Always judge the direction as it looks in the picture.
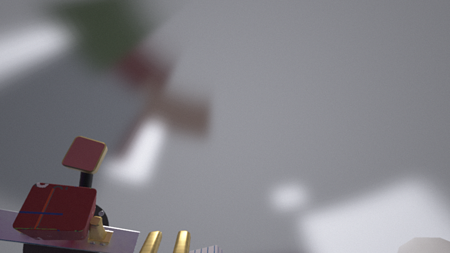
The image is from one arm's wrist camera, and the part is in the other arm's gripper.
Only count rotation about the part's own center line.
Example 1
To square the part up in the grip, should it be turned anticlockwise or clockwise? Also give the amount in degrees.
7 degrees clockwise
